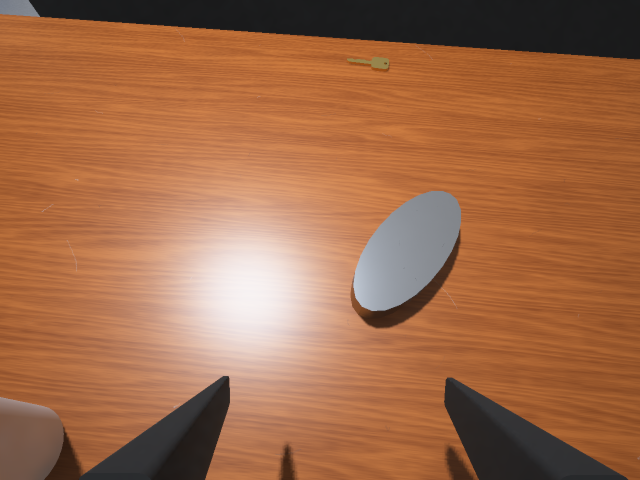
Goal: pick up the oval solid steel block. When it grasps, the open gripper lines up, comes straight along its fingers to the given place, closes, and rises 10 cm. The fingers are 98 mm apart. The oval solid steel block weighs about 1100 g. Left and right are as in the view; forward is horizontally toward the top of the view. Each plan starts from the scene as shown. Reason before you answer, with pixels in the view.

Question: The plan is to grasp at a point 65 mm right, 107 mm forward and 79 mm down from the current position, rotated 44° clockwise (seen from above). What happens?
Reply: Open fingertips: [362, 215] and [457, 291]
Their height above the table: 10 mm
Way in: clear.
The fingers overlap it by 22 mm from their tips.
Width at the pads: 57 mm
Once gripped, the pads press on it head-on.
Weight: about 1100 g
Center of mass: [406, 251]
The pads can hold that.
Answer: It's held firmly, and lifts cleanly.

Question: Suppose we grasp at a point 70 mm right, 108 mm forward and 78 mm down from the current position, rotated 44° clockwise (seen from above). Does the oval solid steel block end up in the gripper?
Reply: Open fingertips: [368, 213] and [464, 289]
Their height above the table: 12 mm
Way in: clear.
The fingers overlap it by 19 mm from their tips.
Width at the pads: 57 mm
Once gripped, the pads press on it head-on.
Weight: about 1100 g
Center of mass: [406, 251]
The pads can hold that.
Answer: Yes.
